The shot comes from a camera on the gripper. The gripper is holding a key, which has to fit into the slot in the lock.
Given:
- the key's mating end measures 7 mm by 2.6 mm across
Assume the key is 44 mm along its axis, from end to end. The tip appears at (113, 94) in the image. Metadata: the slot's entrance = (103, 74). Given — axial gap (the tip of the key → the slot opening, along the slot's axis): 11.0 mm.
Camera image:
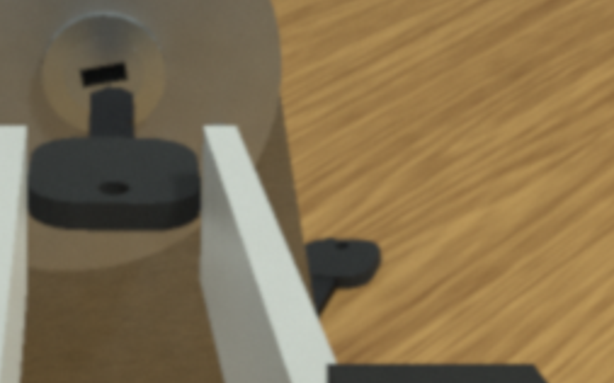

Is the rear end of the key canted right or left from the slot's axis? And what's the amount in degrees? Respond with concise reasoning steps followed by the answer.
Tip at (113, 94)
30 mm back along its center line: (113, 170)
If it were straight, that would be at (118, 165)
The difference has a component of 4.6 px left
At about 7.75 px/mm, that's 4.6 / 7.75 = 0.6 mm
Its rear end leans asin(0.6 / 30) = 1° that way, so its tip points right
Answer: 1° left

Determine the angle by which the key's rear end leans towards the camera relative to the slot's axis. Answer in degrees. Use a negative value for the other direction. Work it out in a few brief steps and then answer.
Tip at (113, 94)
30 mm back along its center line: (113, 170)
If it were straight, that would be at (118, 165)
The difference has a component of 4.6 px farther from the camera
At about 7.31 px/mm, that's 4.6 / 7.31 = 0.6 mm
Its rear end leans asin(0.6 / 30) = 1° that way, so its tip points closer to the camera
Answer: -1

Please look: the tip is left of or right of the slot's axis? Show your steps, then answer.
Tip at (113, 94), slot at (103, 74)
Gap along the axis ≈ 11.0 mm
Pushed straight in, it lands at (112, 74)
Its miss has a component of 8.5 px right
Scale that way ≈ 6.21 px/mm
Offset = 8.5 / 6.21 = 1.4 mm
Answer: right
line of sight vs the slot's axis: 17°
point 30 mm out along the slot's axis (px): (106, 137)
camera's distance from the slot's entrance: 20.3 cm
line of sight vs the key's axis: 19°
